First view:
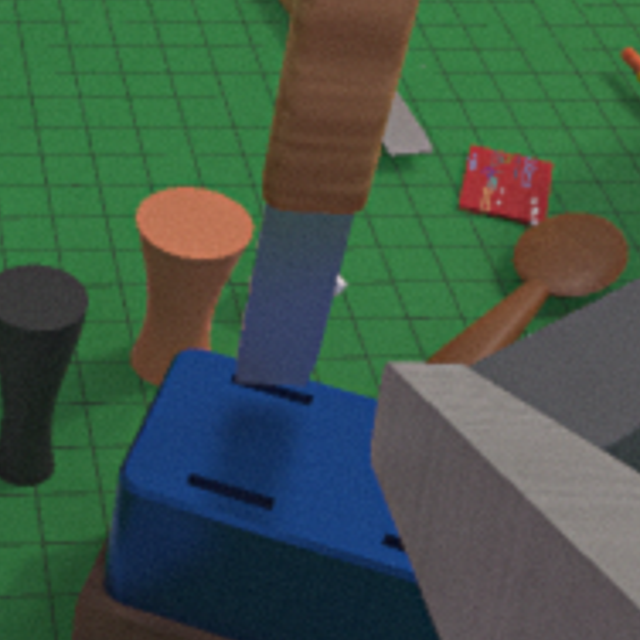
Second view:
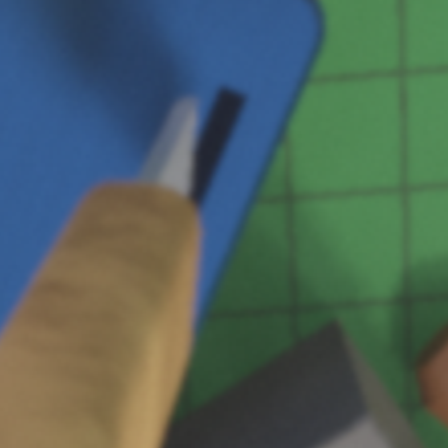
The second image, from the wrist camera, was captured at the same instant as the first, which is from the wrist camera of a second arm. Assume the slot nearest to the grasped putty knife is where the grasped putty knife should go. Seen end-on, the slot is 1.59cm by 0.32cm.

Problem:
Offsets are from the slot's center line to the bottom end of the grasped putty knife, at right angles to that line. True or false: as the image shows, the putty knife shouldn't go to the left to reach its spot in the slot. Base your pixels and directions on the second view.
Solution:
True
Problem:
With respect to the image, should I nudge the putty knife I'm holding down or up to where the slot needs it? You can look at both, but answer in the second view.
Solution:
down
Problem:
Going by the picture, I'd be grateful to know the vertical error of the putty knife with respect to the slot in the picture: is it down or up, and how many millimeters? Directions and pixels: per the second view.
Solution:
Up, 1.0 mm
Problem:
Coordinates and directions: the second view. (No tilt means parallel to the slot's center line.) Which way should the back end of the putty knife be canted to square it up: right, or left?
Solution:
It should be canted right.
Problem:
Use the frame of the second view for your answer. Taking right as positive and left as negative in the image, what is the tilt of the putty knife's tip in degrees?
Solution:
8°
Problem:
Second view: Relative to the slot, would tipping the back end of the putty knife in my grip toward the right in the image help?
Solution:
Yes
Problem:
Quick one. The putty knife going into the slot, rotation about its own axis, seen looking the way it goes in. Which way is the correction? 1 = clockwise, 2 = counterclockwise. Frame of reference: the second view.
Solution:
1
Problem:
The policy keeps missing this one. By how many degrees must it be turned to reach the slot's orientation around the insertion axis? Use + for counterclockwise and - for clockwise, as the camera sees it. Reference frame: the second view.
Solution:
-17°
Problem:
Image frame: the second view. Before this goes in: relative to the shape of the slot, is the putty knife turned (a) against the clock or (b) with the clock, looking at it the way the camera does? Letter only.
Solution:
a
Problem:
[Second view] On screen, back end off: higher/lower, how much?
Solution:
Higher, 3°
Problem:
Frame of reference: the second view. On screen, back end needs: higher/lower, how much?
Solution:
Lower, 3°
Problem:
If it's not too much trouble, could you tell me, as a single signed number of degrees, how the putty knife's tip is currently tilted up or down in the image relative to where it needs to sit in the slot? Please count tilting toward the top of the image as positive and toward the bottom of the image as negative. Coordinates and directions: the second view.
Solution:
-3°
